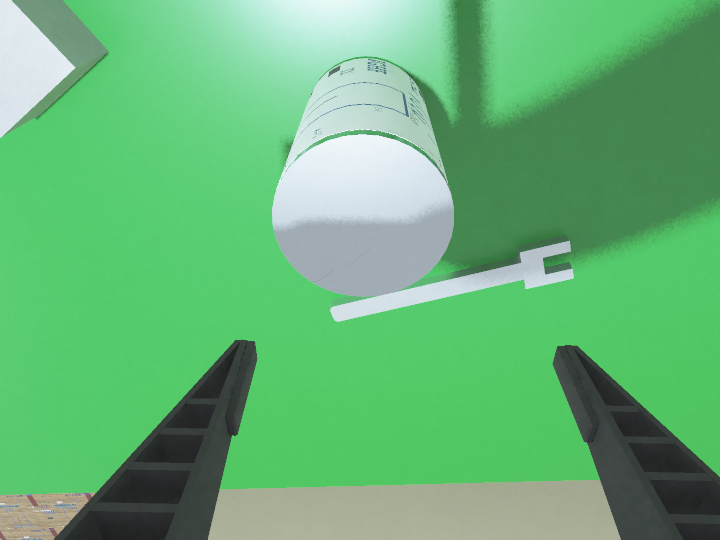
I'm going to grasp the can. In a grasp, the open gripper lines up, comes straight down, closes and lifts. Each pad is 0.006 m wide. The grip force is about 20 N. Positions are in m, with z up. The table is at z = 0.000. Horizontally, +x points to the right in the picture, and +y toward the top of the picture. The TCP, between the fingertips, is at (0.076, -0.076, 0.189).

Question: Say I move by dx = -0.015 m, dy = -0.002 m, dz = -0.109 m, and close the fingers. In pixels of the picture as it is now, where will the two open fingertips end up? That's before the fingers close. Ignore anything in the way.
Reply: (269, 183) and (447, 186)

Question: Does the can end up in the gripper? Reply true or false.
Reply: true

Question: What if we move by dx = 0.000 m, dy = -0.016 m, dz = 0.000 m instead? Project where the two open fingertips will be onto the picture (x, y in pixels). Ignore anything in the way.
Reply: (262, 393) and (542, 398)

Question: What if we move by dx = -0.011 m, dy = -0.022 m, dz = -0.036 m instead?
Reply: (250, 326) and (477, 329)

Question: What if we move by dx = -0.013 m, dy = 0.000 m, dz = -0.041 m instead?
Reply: (240, 263) and (477, 267)

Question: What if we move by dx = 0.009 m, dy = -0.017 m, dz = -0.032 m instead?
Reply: (307, 324) and (544, 327)

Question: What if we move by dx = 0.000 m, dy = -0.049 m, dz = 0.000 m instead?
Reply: (273, 469) and (522, 474)

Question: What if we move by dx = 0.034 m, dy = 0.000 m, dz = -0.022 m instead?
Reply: (384, 301) and (648, 305)

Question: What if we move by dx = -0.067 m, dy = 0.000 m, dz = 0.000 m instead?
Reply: (2, 344) and (296, 349)

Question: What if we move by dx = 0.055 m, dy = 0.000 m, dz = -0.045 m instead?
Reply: (446, 259) and (682, 262)
